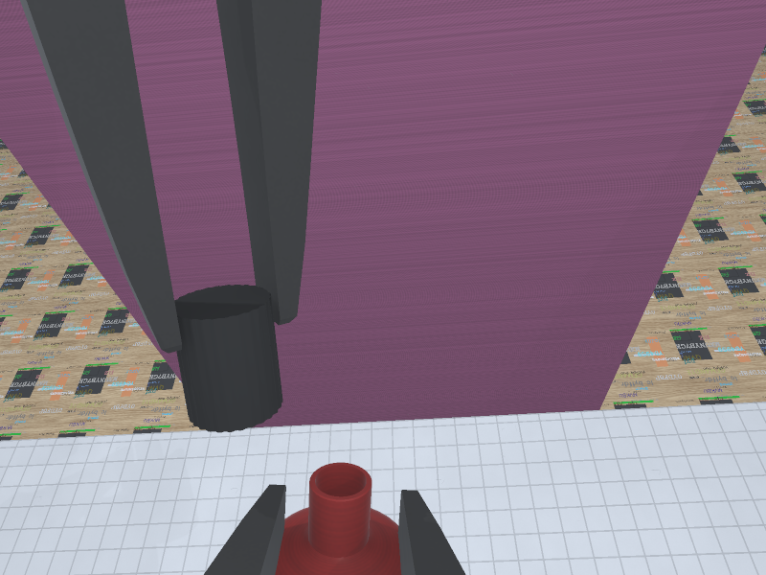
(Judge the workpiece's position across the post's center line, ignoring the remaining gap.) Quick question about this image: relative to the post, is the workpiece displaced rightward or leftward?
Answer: It's displaced leftward.

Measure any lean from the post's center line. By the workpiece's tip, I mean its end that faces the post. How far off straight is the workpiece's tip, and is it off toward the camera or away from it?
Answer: 2°, away from the camera

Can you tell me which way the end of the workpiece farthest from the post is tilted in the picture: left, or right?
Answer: Left

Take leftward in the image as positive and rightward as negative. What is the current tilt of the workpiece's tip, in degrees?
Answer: -6°

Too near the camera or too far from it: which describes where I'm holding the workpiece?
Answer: Too far from it.

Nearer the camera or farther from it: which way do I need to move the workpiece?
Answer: Nearer the camera.

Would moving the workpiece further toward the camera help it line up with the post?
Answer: Yes
